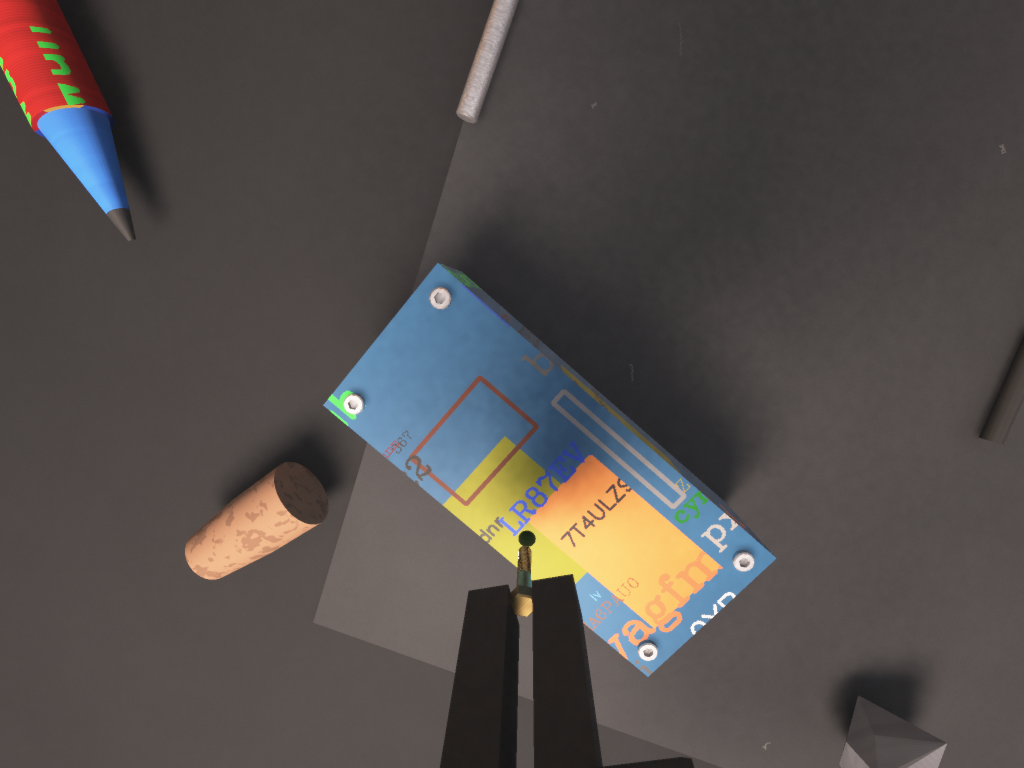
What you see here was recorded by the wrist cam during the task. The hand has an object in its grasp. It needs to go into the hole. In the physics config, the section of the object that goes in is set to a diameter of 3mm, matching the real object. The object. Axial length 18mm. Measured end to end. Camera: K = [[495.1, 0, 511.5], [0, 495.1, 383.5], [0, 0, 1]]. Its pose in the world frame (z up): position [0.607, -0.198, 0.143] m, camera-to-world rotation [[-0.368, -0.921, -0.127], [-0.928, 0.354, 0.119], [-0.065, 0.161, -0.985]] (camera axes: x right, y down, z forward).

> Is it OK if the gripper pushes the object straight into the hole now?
Not yet. Tilt the object's back end 5° toward the camera, pivoting on its tip. Shift the object 0.9 mm away from the camera. Then slide it straight in.

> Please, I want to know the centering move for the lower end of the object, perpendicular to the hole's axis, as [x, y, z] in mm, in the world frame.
[-0.9, 0.1, 0.0]

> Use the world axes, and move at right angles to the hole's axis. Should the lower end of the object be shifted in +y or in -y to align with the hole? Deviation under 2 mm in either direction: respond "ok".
ok

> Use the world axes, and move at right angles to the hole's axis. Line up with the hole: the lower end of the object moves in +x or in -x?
-x

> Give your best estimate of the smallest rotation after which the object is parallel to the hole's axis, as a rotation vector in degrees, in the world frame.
[1, 5, 0]
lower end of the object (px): [524, 551]
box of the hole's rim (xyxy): [518, 530, 535, 546]
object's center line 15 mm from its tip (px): [523, 595]
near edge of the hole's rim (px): [527, 530]
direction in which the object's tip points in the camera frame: [0.05, -0.25, 0.97]
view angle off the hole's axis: 27°
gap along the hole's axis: 7.7 mm
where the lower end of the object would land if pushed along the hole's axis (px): [526, 535]
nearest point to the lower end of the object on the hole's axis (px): [525, 554]
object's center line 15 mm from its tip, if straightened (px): [521, 589]
